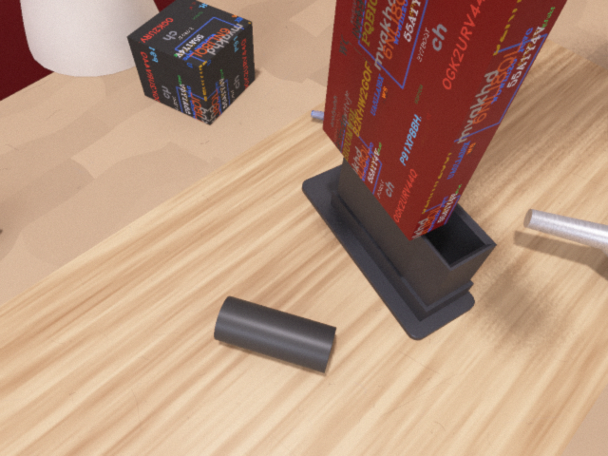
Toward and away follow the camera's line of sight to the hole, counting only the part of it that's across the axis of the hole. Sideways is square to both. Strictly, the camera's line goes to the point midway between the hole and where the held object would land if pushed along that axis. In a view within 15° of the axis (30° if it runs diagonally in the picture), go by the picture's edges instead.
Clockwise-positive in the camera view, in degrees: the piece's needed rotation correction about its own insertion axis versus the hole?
-2°
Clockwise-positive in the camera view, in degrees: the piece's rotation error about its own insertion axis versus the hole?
2°
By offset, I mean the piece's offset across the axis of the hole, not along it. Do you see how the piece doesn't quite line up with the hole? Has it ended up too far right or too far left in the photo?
It's ended up too far left.
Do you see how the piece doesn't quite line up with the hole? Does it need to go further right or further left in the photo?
It needs to go further right.
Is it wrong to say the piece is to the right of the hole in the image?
Yes
